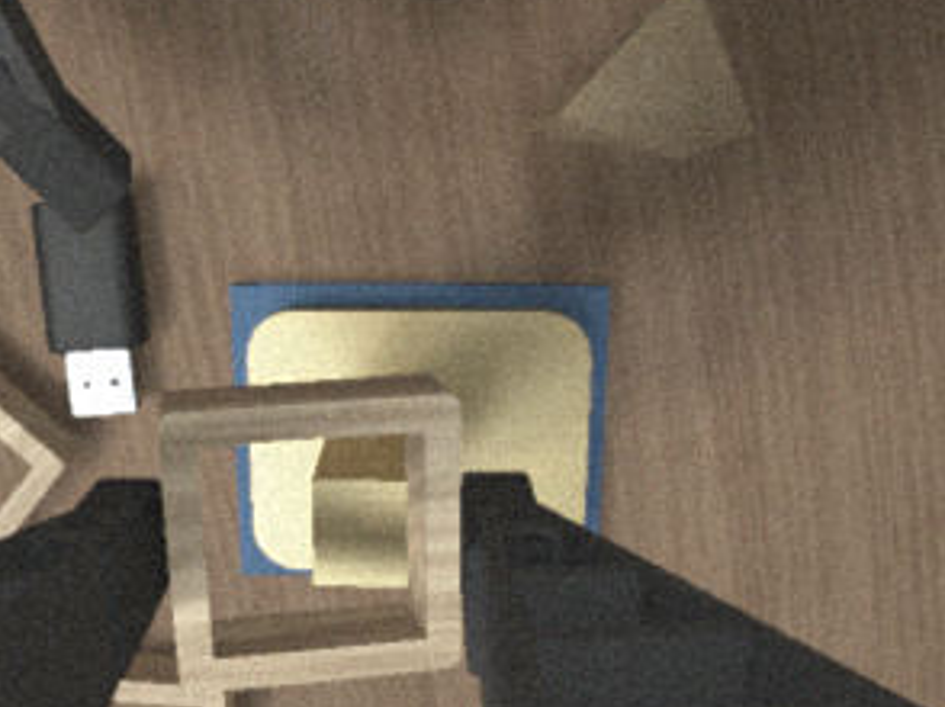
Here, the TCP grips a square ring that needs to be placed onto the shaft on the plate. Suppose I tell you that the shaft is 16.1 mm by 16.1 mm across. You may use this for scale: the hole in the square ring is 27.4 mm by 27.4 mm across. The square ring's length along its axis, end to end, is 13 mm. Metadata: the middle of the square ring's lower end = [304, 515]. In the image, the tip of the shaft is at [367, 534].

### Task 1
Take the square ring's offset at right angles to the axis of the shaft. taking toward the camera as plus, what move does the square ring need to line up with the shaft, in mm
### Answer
-6.0 mm

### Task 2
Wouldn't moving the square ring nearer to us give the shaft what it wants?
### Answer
No

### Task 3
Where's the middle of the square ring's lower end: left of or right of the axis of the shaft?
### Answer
Left

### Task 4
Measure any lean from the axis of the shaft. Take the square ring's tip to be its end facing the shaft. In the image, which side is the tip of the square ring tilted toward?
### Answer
Left

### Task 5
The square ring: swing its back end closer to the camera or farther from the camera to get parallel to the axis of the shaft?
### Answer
Farther

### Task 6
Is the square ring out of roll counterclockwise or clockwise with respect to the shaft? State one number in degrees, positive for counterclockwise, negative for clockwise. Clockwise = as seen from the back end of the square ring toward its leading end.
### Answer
1

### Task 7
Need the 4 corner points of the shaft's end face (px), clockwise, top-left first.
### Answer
[310, 480], [424, 481], [423, 586], [313, 585]

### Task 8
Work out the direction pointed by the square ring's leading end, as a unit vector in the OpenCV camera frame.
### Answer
[-0.18, -0.27, 0.95]

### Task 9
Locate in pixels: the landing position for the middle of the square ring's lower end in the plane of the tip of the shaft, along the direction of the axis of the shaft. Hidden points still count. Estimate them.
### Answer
[314, 482]

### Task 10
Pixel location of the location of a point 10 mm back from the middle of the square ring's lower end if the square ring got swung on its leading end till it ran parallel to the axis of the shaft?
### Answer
[296, 542]
